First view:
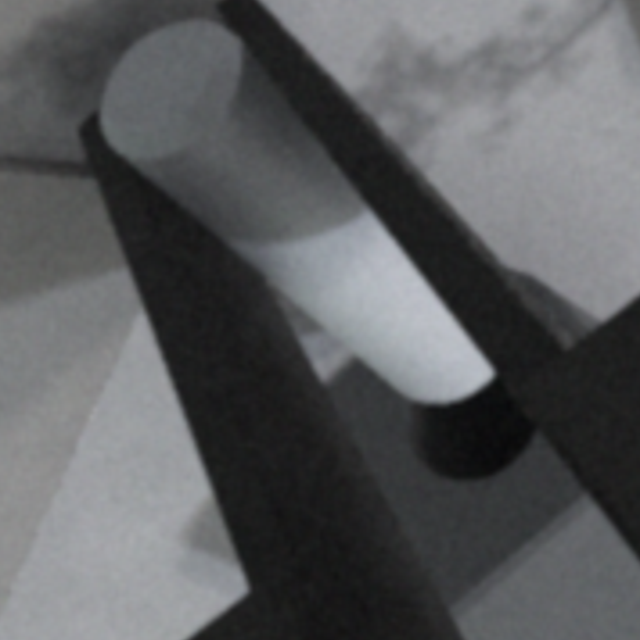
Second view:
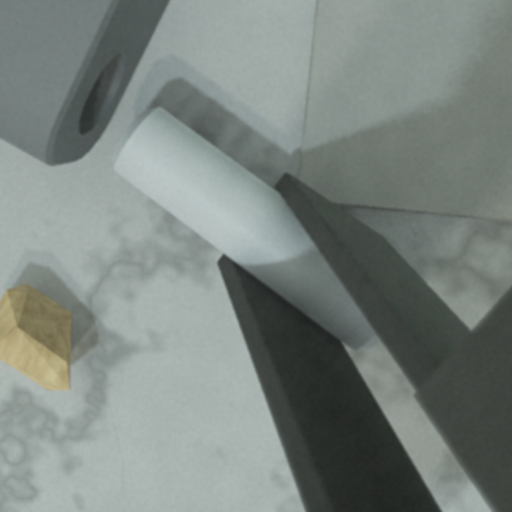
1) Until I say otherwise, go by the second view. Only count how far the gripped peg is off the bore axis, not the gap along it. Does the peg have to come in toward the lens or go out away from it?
in
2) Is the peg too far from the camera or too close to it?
Too far from the camera, by 2.5 mm.
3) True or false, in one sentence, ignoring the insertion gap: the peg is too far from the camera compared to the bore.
True, it is too far from the camera.
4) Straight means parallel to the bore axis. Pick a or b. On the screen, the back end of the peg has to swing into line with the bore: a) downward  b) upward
b
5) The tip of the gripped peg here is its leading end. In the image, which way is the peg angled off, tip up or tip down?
Tip up
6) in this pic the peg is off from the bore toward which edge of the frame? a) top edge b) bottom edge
b
